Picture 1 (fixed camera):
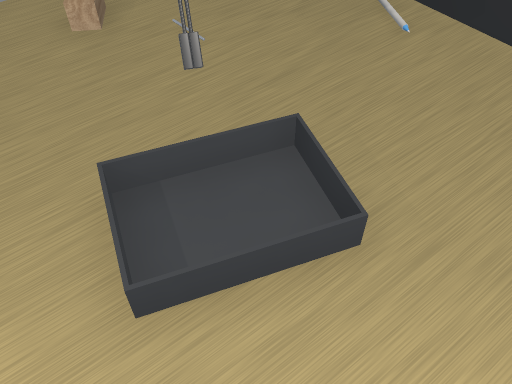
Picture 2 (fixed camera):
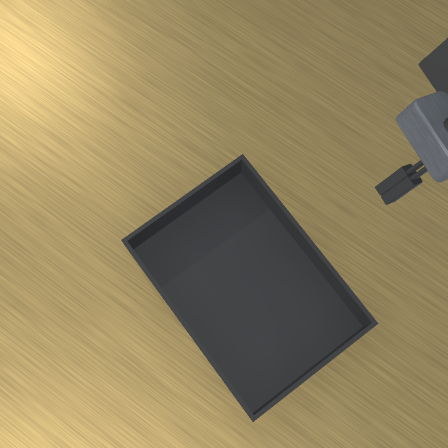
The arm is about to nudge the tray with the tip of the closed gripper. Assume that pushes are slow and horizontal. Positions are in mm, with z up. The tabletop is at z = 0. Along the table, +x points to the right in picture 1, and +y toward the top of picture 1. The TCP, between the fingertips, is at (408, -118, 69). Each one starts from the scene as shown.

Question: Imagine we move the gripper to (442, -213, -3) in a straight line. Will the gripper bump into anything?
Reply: Yes

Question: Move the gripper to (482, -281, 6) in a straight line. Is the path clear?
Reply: No

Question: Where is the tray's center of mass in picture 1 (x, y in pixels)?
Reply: (227, 209)

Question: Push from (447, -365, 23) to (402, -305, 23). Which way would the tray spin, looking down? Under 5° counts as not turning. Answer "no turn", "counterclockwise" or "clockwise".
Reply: clockwise

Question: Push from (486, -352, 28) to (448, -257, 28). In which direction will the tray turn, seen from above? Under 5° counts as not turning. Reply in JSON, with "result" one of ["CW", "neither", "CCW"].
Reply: {"result": "neither"}

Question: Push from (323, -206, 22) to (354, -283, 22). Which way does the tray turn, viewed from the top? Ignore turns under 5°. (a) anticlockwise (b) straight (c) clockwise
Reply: a

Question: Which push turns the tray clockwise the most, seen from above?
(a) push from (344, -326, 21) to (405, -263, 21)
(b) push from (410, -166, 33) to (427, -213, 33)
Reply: (a)

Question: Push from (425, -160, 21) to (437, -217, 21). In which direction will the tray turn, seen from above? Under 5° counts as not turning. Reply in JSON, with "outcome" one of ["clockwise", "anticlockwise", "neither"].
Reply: {"outcome": "neither"}

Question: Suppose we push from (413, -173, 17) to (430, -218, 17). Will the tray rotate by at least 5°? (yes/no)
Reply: no

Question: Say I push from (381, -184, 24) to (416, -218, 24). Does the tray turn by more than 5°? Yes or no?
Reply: No
